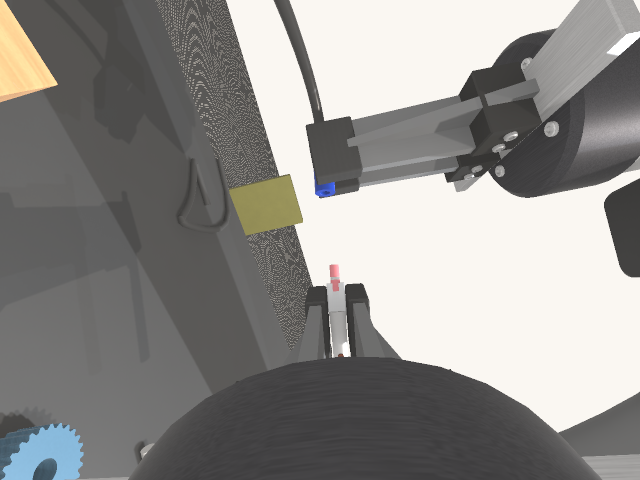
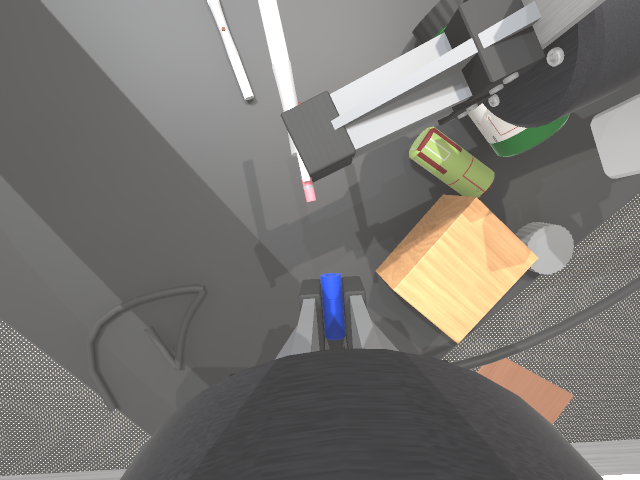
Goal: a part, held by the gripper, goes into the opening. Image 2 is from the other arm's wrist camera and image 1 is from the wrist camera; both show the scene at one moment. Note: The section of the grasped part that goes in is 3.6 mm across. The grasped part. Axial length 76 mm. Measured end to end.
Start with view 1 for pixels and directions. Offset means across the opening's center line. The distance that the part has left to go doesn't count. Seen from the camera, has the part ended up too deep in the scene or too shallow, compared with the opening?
Too deep
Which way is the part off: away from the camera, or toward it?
away
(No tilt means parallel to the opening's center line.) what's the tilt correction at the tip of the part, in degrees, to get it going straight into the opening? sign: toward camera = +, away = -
-8°
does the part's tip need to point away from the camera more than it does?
yes
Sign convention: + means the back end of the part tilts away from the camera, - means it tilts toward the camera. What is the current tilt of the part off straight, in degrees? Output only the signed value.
+8
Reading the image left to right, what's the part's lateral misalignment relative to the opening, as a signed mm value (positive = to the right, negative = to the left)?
+1.4 mm
